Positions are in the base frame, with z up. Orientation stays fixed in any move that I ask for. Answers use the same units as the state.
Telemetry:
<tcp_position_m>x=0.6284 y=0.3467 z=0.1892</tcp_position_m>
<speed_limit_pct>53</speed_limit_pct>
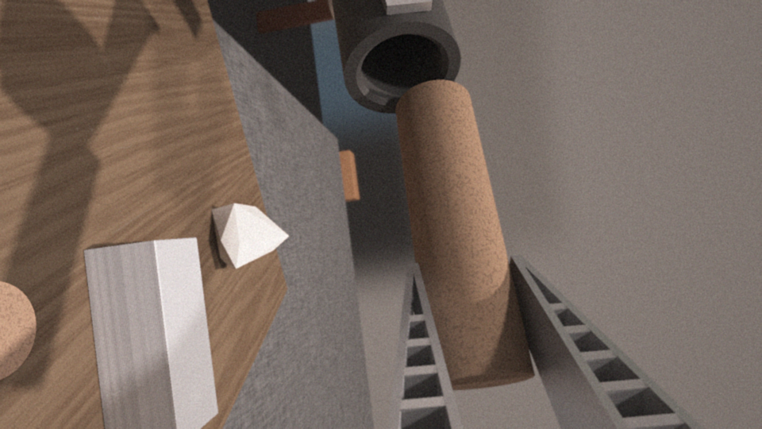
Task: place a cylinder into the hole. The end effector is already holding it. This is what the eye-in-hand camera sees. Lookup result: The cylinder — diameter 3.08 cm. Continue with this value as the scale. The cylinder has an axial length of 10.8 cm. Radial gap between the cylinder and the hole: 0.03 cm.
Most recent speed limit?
53%

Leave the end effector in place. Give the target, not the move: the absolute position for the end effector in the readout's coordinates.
x=0.6284 y=0.3467 z=0.1892
